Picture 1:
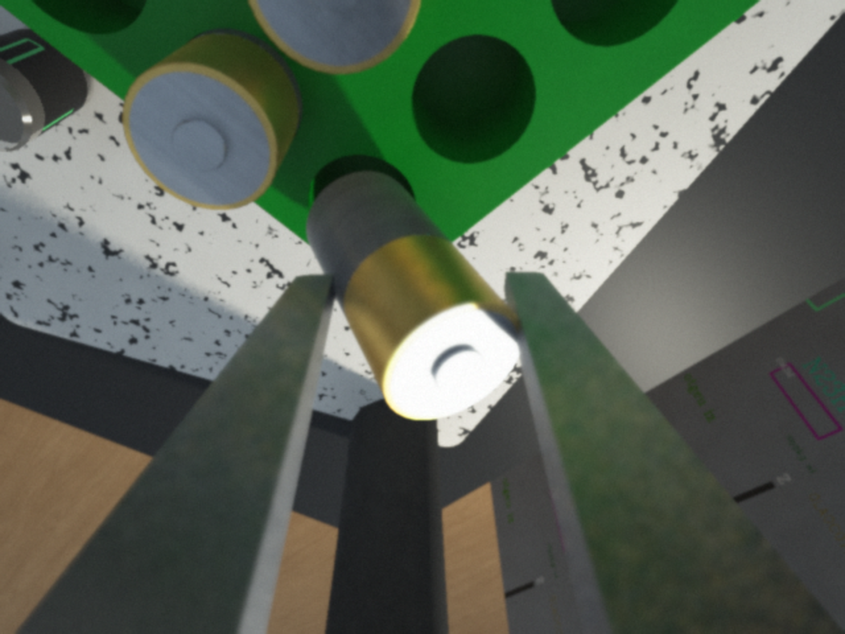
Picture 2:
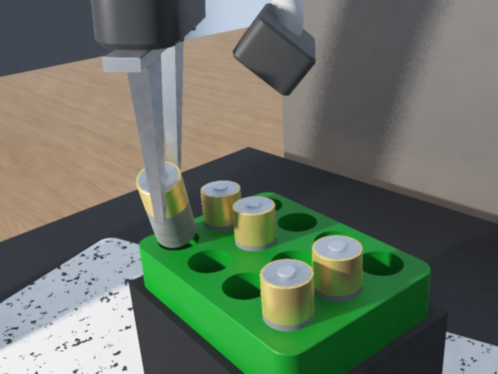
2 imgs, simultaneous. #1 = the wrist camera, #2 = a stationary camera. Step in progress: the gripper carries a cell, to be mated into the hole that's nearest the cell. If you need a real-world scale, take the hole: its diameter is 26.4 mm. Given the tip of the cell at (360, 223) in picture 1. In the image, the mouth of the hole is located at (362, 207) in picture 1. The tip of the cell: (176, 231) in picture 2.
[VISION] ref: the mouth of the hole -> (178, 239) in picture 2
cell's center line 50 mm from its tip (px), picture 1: (456, 366)
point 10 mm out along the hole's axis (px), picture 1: (358, 228)
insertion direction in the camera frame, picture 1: [0.00, -0.65, 0.76]
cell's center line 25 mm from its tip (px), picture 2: (167, 205)
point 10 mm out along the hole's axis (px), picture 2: (177, 226)
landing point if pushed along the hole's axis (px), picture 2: (177, 239)
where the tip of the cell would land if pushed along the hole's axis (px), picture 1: (362, 210)

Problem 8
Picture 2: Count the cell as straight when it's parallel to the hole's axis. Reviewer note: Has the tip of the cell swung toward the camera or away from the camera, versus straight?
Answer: The tip has swung 22° away from the camera.

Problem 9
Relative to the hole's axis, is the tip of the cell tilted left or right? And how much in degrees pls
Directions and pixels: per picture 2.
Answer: right, 7 degrees

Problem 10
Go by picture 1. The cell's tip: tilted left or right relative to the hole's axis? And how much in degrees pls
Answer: left, 23 degrees

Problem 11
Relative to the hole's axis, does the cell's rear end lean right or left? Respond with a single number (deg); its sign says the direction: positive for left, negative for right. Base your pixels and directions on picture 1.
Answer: -23
